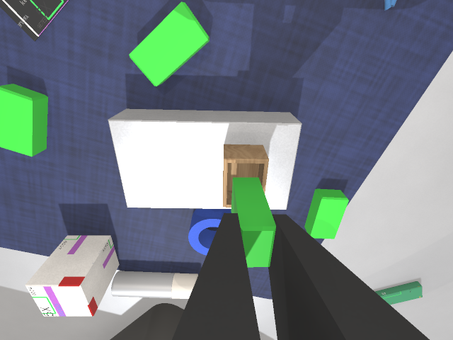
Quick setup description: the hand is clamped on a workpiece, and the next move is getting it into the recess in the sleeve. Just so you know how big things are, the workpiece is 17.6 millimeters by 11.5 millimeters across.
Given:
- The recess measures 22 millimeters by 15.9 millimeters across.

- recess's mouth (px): [244, 185]
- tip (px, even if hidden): [244, 193]
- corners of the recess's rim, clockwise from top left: [227, 162], [264, 163], [259, 205], [226, 204]
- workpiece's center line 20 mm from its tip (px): [249, 221]
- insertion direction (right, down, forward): [-0.01, -0.46, 0.89]
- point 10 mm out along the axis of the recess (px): [246, 197]
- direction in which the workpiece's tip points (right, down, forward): [-0.04, -0.43, 0.90]
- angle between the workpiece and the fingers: 3°
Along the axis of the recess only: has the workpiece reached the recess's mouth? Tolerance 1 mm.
yes
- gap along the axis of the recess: 1 mm
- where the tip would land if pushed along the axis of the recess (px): [244, 192]
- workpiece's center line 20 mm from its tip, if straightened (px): [248, 222]
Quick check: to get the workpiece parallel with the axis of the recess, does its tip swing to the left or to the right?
right
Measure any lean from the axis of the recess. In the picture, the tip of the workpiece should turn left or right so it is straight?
right
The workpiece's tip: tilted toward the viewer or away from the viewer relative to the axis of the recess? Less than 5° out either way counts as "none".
none
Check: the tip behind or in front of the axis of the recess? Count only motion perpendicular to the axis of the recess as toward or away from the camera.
behind
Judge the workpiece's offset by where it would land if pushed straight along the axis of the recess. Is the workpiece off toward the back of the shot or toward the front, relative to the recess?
Toward the back
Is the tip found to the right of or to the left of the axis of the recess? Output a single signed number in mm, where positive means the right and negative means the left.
-1
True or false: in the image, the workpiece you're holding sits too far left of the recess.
True
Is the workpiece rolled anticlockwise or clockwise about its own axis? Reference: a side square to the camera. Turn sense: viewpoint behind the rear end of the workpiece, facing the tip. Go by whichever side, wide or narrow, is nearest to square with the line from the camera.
clockwise
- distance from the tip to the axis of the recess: 4 mm
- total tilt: 3°
